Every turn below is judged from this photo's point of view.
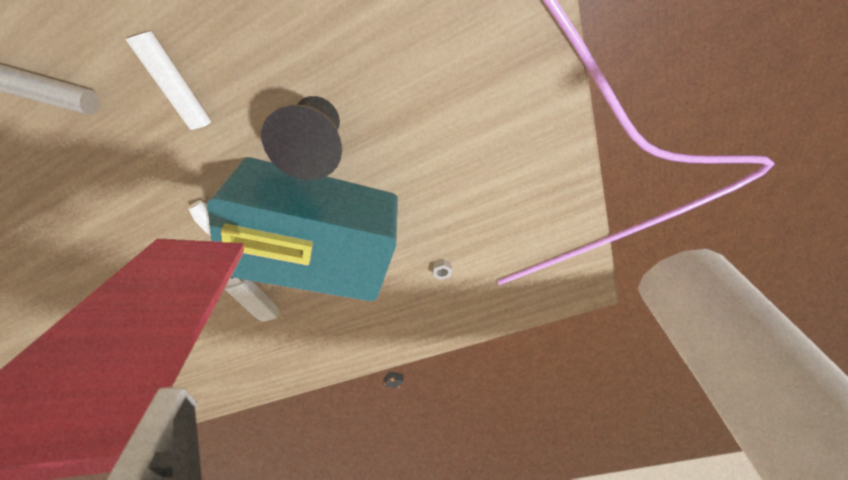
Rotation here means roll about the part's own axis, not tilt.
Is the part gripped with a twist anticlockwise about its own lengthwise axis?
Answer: no
